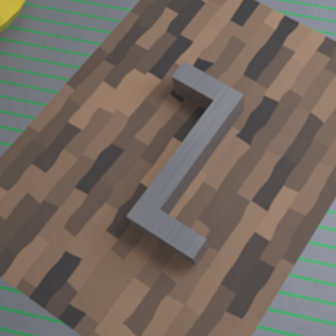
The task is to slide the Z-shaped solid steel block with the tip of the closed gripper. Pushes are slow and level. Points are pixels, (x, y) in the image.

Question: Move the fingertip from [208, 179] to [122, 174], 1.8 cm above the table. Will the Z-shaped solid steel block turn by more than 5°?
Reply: Yes
